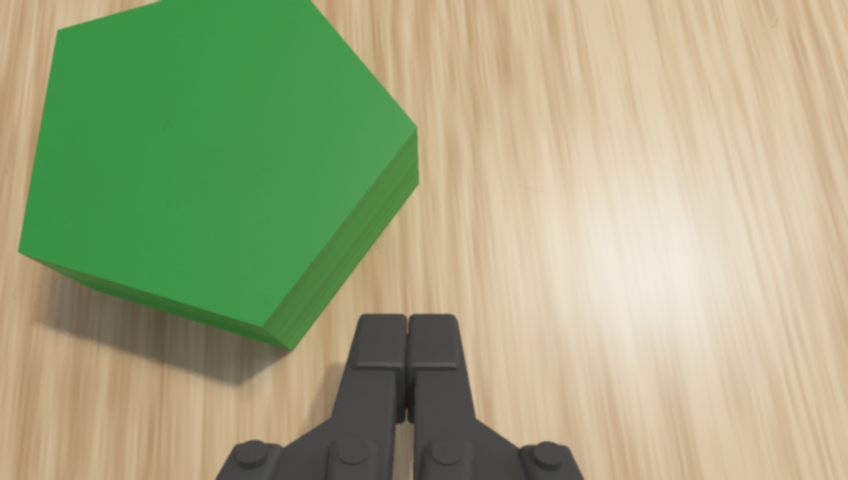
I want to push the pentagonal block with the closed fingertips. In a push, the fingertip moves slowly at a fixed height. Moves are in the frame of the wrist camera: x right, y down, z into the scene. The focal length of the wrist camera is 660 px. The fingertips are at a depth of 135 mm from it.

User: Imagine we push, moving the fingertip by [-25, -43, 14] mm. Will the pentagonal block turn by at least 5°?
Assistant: Yes

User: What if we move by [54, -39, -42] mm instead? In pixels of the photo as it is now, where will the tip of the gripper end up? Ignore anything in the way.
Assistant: [781, 111]
